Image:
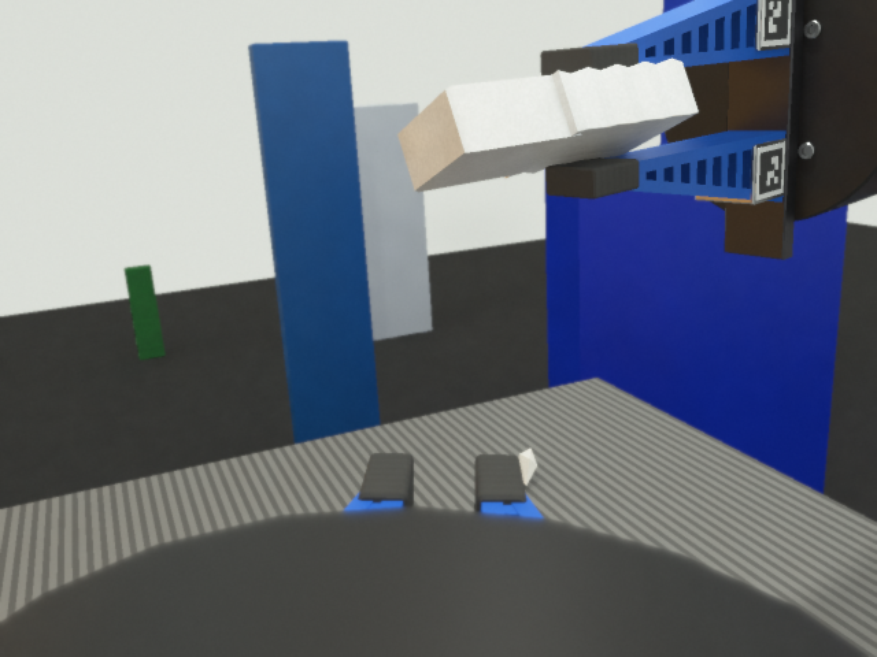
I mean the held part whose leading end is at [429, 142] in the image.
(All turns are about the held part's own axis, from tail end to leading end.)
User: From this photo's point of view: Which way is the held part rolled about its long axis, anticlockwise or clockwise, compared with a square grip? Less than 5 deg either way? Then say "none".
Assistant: Anticlockwise

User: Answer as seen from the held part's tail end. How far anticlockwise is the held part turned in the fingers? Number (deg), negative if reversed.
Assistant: -23

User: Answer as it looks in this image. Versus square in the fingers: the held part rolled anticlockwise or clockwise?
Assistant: Anticlockwise
